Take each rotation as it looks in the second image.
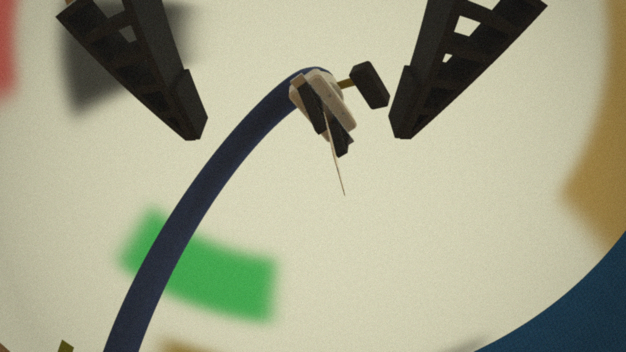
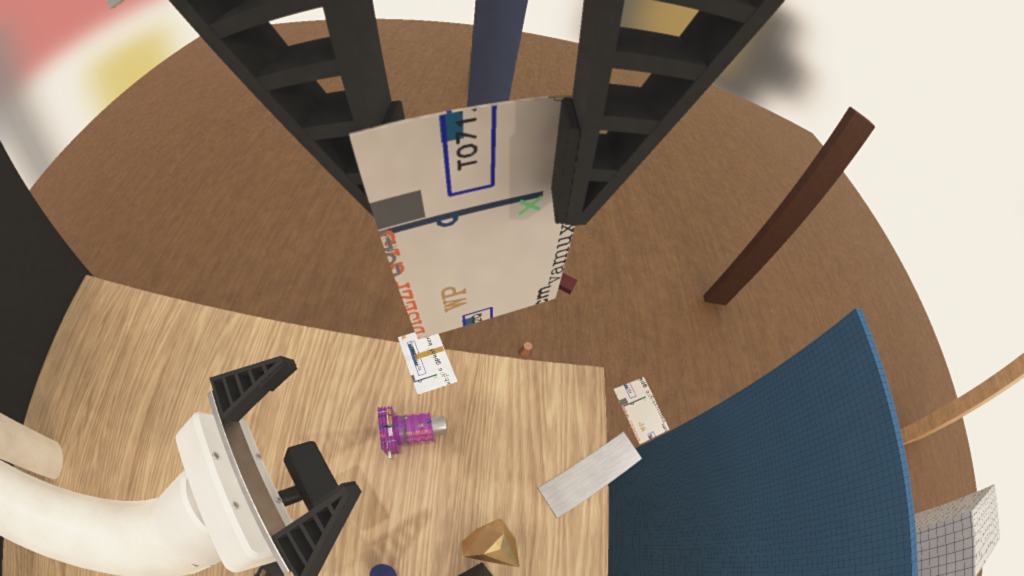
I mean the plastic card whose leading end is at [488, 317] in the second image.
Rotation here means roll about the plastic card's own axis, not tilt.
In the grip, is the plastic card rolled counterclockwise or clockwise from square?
Counterclockwise
